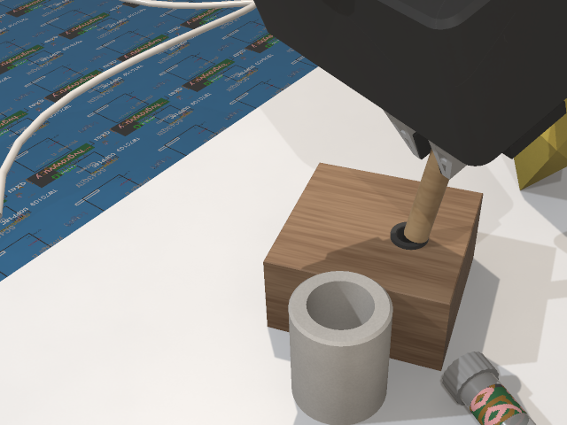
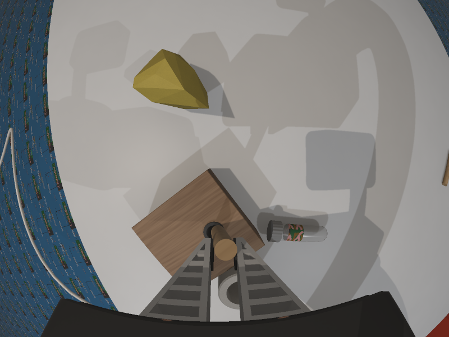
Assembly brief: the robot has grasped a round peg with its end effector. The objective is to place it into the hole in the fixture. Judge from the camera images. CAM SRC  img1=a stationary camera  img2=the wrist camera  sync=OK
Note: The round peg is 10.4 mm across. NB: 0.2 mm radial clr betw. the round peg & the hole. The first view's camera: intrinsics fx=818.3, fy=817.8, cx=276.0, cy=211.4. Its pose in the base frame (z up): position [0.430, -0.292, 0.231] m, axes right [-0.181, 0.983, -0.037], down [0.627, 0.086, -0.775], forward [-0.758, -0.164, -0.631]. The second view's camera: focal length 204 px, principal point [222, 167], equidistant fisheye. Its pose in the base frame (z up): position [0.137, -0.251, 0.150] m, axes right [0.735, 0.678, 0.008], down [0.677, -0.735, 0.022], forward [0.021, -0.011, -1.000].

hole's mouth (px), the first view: [409, 233]
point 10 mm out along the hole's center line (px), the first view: [411, 215]
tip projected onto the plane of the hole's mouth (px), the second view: [218, 231]
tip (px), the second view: [218, 232]
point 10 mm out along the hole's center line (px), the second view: [213, 237]
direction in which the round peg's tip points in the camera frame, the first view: [-0.16, 0.79, 0.60]
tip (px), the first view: [416, 234]
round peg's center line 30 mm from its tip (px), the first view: [436, 175]
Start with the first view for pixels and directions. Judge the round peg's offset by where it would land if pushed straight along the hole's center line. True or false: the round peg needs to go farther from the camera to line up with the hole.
True
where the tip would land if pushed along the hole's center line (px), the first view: [415, 237]
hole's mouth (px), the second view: [214, 232]
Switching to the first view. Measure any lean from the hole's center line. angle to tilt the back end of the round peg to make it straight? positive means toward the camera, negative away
+4°
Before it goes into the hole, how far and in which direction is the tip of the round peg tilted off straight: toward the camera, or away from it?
4° toward the camera
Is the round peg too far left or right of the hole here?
right
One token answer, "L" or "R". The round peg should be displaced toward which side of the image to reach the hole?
L
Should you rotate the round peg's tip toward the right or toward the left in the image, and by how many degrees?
Toward the right, 11°
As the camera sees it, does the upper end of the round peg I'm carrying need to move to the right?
No
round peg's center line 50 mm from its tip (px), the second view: [224, 246]
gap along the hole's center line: 0.12 cm
